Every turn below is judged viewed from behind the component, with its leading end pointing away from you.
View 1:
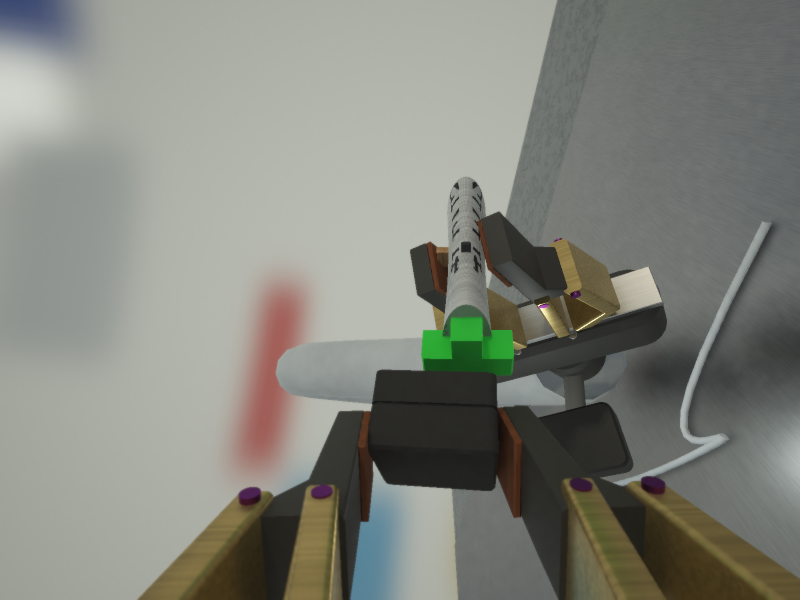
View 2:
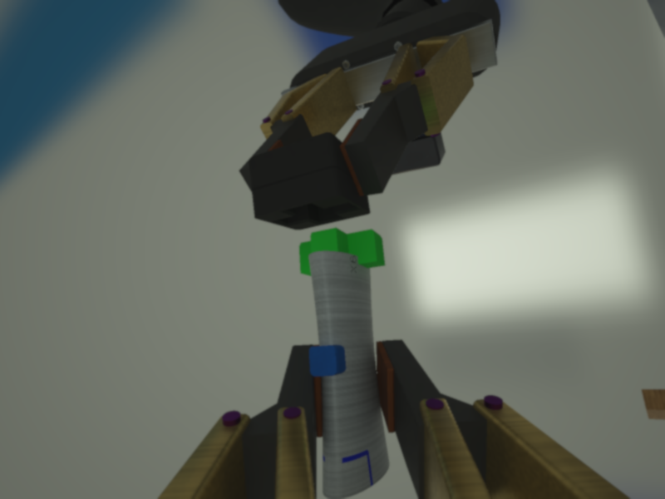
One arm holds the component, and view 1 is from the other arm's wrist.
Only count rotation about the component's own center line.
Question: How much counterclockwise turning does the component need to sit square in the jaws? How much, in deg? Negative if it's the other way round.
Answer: -25.7
